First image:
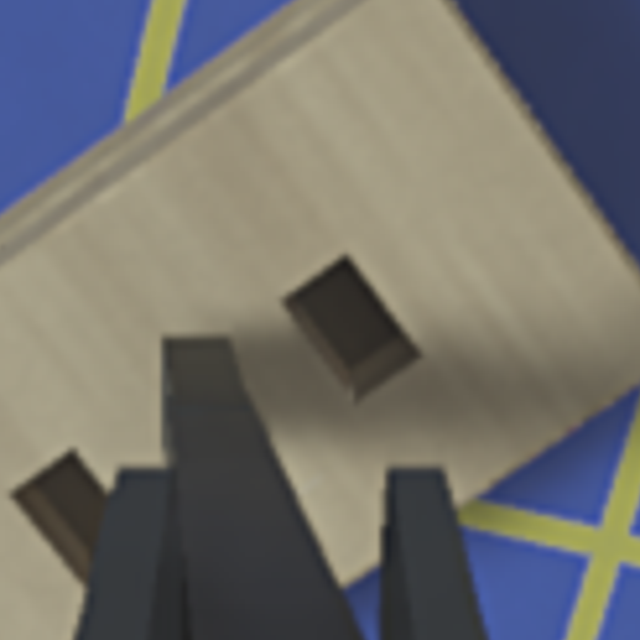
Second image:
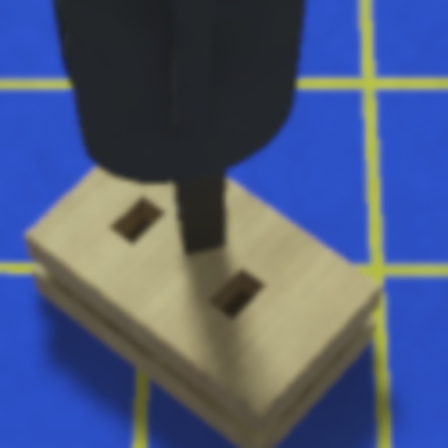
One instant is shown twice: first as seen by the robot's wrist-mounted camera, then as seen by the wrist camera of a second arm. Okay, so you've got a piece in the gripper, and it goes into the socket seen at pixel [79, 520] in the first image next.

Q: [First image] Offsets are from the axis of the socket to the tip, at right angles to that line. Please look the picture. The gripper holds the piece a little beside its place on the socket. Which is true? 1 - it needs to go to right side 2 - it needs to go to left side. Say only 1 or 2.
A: 2

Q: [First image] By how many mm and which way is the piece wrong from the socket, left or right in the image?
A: 6 mm right

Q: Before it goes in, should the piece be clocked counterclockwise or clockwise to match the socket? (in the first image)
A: counterclockwise

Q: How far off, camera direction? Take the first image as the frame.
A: 8 mm too close to the camera.

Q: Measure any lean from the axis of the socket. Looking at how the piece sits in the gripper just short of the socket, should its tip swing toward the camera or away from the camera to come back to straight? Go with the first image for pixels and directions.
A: Its tip should swing 2° away from the camera.

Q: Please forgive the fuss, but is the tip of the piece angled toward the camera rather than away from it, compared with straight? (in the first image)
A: Yes

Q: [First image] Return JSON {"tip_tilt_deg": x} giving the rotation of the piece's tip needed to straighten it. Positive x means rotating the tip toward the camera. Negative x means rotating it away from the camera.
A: {"tip_tilt_deg": -2}

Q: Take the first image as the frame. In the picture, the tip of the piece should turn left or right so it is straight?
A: right

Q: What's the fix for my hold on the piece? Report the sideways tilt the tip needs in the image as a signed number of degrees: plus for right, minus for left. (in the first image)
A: 4°

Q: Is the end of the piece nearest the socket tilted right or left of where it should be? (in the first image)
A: left
